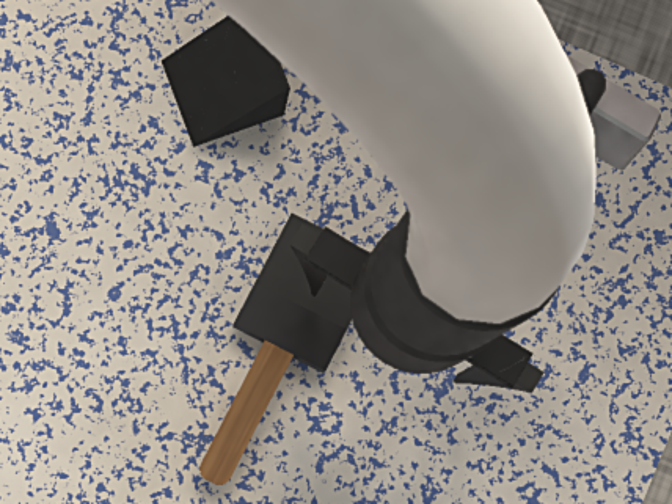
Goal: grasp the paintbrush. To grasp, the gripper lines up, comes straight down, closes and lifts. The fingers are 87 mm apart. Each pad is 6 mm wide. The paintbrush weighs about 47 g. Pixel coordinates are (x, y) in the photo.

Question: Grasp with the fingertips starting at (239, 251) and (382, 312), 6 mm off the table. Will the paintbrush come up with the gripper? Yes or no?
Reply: Yes
